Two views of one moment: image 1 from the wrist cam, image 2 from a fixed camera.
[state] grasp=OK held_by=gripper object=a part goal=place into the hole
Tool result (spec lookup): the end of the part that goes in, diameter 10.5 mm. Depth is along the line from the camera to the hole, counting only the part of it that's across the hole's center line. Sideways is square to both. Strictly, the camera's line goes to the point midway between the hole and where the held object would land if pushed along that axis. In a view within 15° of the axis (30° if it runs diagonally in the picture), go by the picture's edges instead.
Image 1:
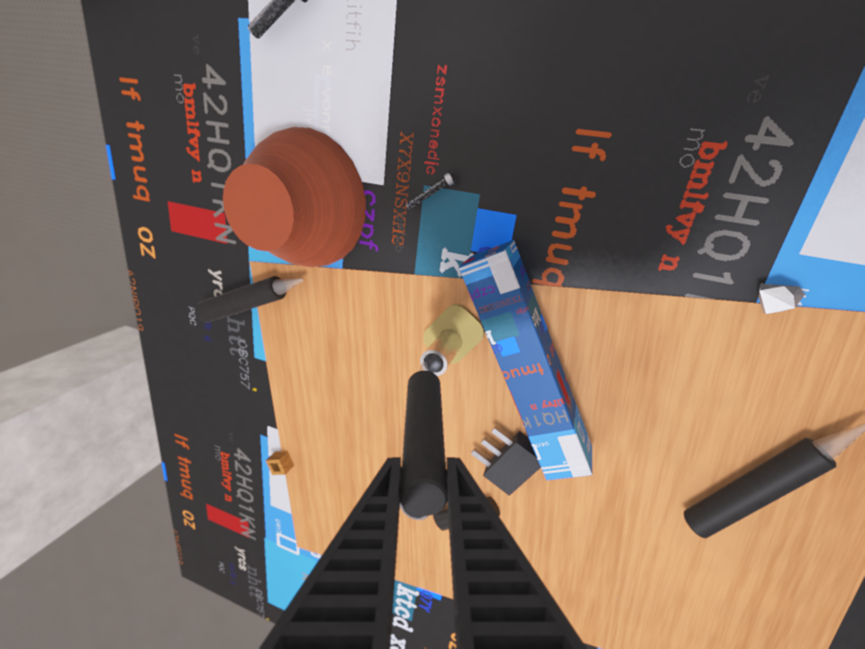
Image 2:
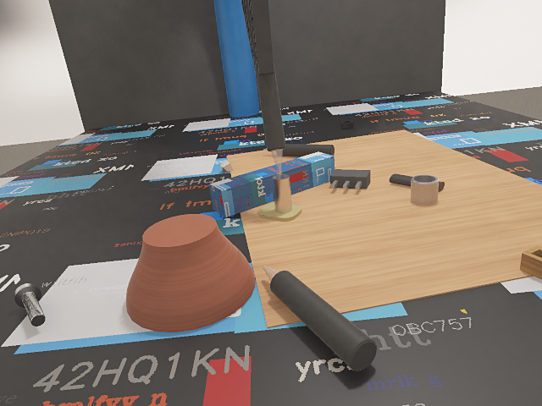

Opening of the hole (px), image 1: (433, 363)
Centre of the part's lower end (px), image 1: (424, 363)
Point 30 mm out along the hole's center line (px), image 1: (413, 389)
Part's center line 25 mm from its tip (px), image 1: (424, 386)
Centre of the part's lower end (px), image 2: (280, 175)
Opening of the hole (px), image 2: (280, 176)
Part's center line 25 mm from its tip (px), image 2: (276, 146)
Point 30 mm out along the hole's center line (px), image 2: (277, 143)
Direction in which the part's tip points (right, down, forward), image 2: [0.14, 0.99, 0.02]
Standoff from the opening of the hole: 0.31 cm
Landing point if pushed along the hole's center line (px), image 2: (280, 178)
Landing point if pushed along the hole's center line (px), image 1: (426, 360)
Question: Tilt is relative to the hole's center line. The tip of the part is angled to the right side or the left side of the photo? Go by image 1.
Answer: It is angled to the left side.
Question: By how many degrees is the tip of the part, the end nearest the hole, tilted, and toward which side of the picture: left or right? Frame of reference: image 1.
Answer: 17° to the left
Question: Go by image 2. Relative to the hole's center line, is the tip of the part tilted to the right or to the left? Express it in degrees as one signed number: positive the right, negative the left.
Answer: 2
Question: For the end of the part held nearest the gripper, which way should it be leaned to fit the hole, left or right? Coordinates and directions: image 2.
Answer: right
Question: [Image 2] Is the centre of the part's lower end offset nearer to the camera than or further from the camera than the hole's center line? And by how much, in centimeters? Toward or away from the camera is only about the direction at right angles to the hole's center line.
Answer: 0.45 cm nearer
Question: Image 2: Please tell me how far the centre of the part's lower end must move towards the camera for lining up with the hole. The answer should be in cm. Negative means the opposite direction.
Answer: -0.45
